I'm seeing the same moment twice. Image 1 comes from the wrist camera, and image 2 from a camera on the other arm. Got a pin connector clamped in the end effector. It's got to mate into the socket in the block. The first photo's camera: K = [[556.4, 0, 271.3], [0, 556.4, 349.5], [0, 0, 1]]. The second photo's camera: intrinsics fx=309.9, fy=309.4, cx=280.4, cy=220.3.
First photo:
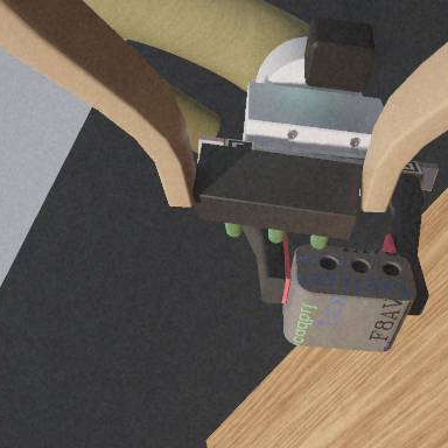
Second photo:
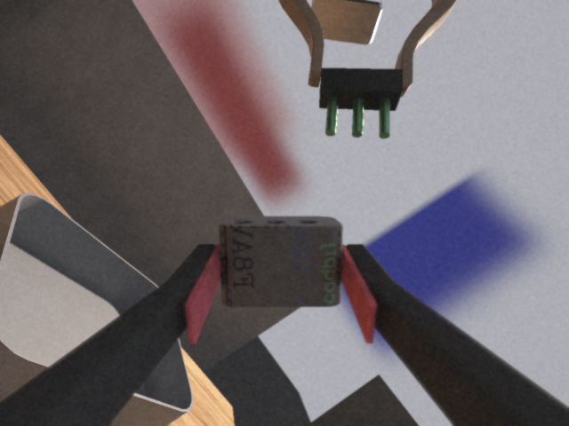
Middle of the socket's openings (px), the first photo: [360, 265]
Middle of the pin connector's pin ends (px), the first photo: [276, 235]
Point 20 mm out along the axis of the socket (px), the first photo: [375, 223]
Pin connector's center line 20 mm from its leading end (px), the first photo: [277, 203]
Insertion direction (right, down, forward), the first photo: [-0.13, 0.62, 0.77]
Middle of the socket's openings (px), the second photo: [274, 222]
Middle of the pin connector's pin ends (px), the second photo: [357, 134]
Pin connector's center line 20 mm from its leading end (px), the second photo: [358, 99]
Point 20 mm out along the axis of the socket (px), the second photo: [274, 167]
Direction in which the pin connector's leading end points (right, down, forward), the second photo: [-0.12, 0.93, -0.34]
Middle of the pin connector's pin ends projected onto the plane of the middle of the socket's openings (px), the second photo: [354, 212]
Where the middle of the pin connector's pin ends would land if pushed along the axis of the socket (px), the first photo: [261, 318]

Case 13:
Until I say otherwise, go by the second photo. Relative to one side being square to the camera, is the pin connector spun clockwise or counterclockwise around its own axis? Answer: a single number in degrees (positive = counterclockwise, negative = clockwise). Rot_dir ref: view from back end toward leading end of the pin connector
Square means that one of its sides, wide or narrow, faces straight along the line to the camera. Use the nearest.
6

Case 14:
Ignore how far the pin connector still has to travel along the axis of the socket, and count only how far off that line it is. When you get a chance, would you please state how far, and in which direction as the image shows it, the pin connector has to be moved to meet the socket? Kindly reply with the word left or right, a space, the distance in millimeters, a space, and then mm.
left 32.7 mm

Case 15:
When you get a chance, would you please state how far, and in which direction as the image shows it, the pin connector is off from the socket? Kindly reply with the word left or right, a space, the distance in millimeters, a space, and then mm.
right 32.7 mm

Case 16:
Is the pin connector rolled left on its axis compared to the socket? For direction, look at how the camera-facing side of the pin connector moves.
Yes

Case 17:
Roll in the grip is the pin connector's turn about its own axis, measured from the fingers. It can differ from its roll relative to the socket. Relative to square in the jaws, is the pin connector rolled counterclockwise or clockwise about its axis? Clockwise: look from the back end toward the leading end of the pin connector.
Clockwise

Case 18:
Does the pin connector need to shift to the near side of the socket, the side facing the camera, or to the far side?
near

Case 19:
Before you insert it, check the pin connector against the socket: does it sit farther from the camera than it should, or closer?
Farther

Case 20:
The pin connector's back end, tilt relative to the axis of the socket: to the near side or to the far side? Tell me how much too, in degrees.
29° to the far side
